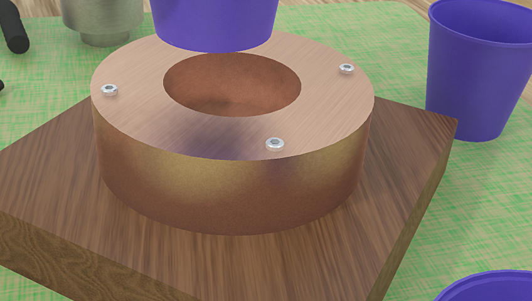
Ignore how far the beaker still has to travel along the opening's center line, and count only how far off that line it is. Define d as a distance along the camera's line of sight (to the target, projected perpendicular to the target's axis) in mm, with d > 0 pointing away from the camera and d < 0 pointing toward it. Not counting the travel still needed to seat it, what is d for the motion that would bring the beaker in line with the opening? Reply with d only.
3.1

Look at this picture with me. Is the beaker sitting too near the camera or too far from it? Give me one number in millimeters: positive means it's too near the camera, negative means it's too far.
+3.1 mm

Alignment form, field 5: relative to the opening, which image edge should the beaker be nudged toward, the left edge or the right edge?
Right edge
